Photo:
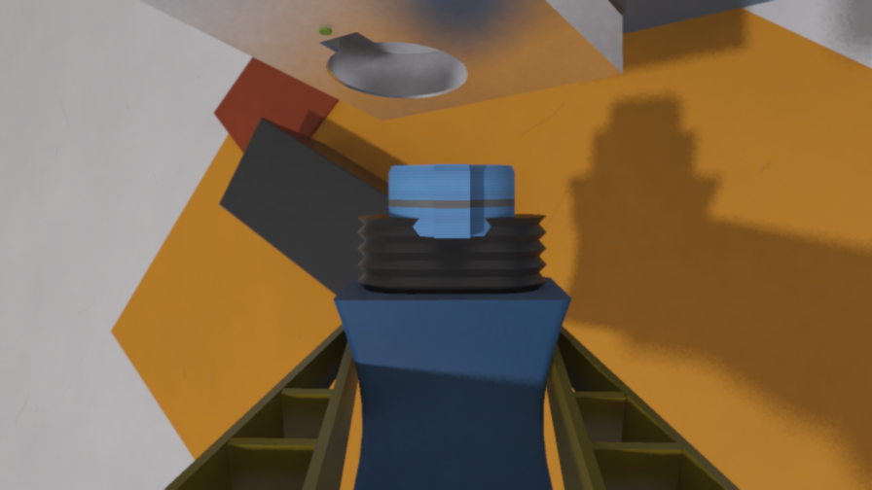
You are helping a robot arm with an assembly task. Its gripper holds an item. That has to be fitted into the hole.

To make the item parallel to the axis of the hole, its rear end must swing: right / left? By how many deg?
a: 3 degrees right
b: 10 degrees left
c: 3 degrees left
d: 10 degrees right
c
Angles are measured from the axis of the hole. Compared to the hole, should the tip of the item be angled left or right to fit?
Right.
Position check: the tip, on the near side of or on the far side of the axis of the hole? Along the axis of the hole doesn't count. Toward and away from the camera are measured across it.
Far side
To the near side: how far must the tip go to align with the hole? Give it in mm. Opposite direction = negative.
6.4
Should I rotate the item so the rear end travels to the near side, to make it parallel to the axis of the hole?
Yes
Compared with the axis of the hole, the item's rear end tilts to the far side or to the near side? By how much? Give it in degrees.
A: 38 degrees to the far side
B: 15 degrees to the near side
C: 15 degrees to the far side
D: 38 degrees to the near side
C
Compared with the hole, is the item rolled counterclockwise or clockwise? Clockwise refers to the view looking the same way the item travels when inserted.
Clockwise
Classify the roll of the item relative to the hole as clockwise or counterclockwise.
Clockwise
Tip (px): (451,166)
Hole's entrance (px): (397,72)
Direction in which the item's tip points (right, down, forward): [-0.01, -1.00, -0.06]
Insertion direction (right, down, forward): [0.04, -0.98, 0.20]
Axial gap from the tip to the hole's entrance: 14.6 mm
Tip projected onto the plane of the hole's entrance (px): (454,89)
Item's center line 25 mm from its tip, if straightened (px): (446,305)
